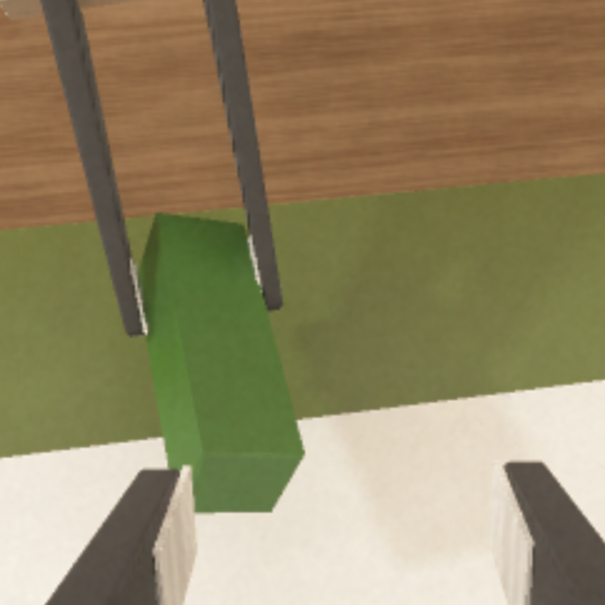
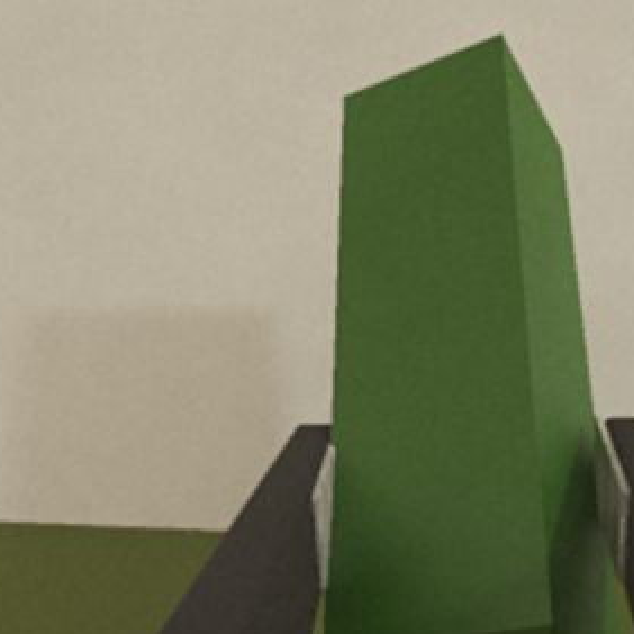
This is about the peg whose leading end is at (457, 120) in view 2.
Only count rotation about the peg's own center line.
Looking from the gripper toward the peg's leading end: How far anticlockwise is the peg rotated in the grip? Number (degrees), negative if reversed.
24
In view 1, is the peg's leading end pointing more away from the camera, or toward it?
toward
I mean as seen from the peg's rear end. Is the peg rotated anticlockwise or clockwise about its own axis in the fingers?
anticlockwise
